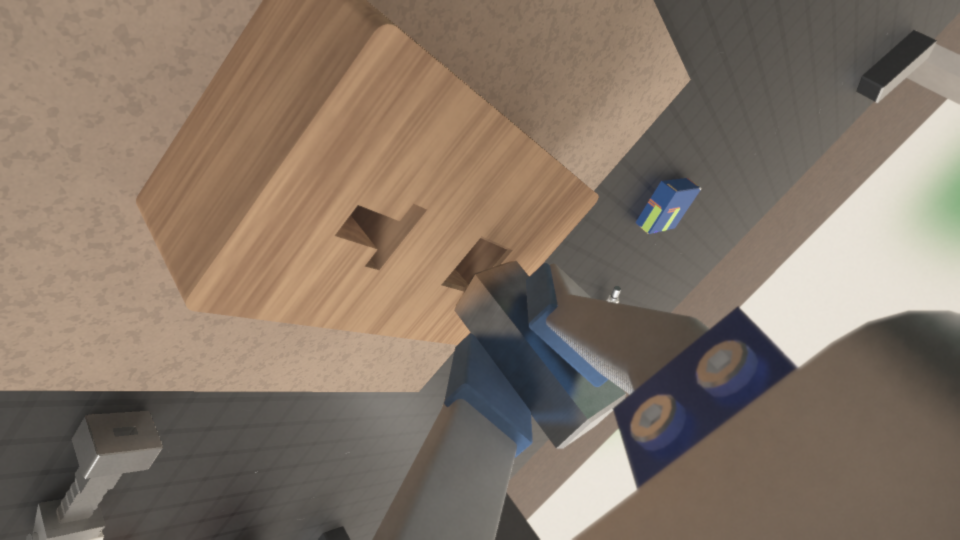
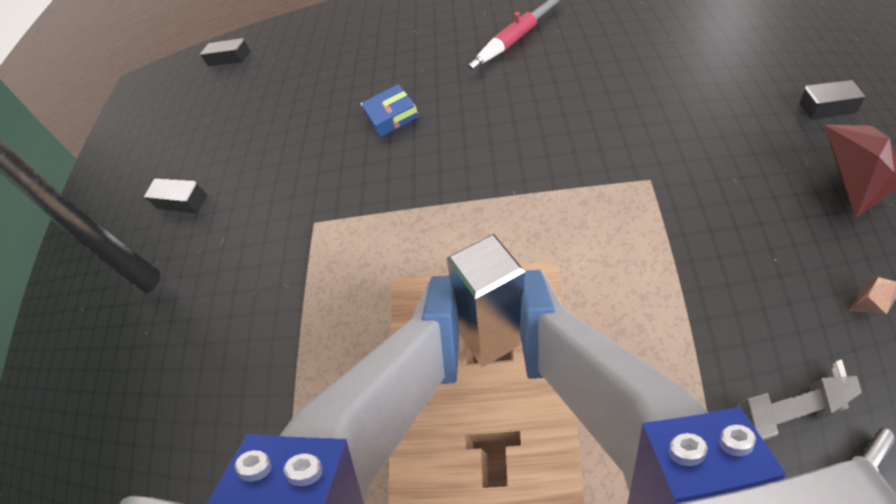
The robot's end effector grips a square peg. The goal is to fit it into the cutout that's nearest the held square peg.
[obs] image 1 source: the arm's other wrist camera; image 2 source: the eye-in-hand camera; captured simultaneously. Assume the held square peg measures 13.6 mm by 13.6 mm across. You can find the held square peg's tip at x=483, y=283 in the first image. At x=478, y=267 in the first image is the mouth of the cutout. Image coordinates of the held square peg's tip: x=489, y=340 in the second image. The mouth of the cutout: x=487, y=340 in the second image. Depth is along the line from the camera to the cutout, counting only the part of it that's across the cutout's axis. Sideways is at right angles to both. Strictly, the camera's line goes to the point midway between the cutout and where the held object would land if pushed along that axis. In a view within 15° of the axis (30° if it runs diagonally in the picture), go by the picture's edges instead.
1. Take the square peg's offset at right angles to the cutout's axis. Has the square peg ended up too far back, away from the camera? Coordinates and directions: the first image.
No

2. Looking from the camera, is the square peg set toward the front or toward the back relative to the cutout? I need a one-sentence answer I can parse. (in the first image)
It is set toward the front.

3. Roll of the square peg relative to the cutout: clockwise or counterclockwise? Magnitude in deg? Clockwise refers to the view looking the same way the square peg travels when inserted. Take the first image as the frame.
29° counterclockwise

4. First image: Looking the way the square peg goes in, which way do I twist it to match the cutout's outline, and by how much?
Clockwise, 29°

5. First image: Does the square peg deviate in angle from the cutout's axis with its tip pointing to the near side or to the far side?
Near side

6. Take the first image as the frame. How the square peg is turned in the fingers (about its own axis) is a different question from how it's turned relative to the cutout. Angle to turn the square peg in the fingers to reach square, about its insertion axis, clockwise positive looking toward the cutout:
+29°

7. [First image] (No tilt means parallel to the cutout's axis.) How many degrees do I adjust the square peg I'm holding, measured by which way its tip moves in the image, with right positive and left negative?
-4°

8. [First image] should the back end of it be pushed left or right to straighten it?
right
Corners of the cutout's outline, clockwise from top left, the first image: x=481, y=239, x=509, y=251, x=475, y=291, x=444, y=283
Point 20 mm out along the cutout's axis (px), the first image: x=528, y=322
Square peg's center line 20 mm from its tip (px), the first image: x=533, y=347
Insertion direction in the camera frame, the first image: [-0.58, -0.65, 0.50]
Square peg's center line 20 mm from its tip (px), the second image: x=487, y=307
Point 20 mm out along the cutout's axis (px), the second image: x=479, y=317
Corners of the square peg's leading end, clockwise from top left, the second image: x=462, y=335, x=495, y=317, x=516, y=345, x=483, y=365
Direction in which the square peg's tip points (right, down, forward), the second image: [0.10, 0.60, 0.80]
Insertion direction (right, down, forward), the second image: [0.19, 0.49, 0.85]
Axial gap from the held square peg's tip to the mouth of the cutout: 5 mm
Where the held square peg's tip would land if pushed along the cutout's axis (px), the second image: x=491, y=346
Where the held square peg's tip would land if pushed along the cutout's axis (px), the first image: x=470, y=269

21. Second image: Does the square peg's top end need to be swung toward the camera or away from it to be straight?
The top end needs to be swung toward the camera.

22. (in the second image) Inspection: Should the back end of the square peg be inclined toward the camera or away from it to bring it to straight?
The back end should be inclined 5° toward the camera.
